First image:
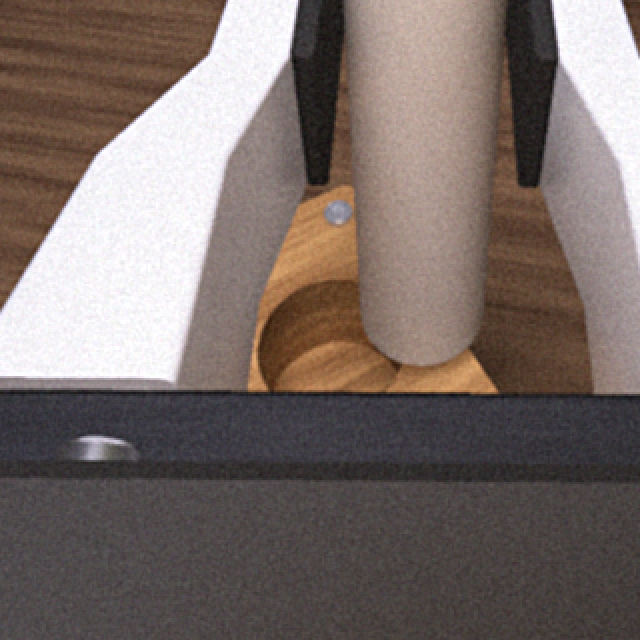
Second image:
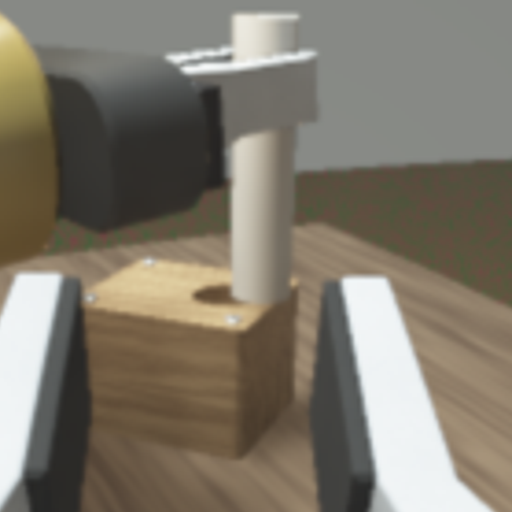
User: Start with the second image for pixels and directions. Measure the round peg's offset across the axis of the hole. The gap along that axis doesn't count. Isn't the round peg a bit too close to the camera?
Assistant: Yes
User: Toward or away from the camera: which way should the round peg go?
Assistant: Away from the camera
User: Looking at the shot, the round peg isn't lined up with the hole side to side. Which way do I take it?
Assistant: Left
